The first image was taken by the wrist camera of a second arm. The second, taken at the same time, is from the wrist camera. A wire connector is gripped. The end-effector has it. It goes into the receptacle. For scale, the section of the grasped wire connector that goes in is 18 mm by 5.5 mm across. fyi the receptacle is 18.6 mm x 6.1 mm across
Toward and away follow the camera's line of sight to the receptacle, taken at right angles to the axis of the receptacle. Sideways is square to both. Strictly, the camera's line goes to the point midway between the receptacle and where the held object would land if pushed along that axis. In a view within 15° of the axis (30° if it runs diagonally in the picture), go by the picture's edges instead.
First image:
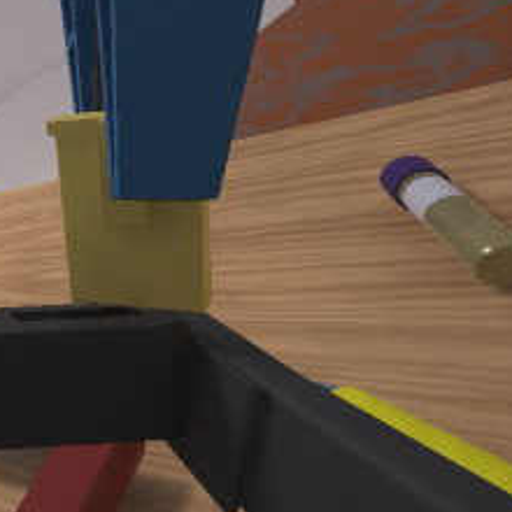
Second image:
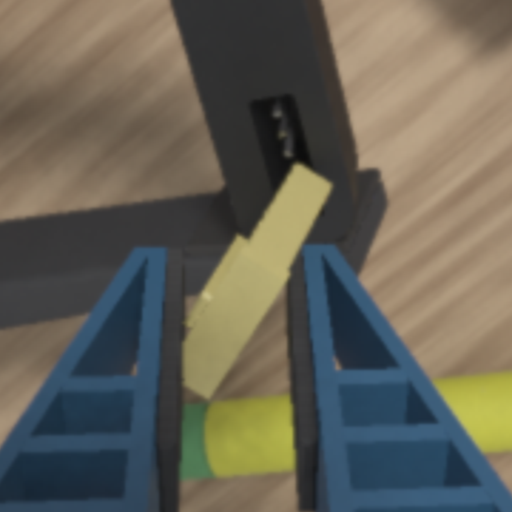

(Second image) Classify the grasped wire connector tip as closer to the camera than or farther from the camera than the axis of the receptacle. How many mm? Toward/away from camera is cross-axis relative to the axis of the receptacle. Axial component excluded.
farther, 8.6 mm
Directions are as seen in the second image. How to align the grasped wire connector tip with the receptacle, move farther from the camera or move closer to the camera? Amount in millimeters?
closer, 8.6 mm
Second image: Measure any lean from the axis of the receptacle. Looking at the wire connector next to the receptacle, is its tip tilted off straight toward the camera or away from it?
Its tip is tilted off away from the camera.
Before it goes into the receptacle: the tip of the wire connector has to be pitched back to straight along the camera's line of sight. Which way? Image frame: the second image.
Toward the lens
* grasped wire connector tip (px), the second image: [282, 224]
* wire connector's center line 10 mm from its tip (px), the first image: [134, 234]
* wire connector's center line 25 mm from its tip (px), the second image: [228, 319]
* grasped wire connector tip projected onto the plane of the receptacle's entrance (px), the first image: [138, 314]
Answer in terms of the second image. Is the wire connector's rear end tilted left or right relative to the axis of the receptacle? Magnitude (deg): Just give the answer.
left, 11°
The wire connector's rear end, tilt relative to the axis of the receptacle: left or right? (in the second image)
left
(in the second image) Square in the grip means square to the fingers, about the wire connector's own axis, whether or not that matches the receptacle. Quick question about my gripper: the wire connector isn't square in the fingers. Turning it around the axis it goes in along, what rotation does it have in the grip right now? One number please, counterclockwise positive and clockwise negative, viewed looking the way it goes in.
-28°
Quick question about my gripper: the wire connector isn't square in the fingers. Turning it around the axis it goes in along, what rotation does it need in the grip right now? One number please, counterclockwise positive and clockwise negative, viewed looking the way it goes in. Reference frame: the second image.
28°
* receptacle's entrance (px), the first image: [74, 313]
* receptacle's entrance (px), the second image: [287, 160]
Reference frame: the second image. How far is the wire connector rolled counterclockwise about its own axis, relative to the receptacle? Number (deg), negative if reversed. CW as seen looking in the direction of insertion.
-41
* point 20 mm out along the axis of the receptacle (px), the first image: [72, 177]
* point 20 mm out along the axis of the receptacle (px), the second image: [277, 244]
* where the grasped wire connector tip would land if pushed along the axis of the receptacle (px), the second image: [283, 216]
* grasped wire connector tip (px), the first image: [138, 300]
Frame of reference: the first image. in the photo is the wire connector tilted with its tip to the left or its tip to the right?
right
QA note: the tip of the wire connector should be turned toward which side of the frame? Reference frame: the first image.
Left
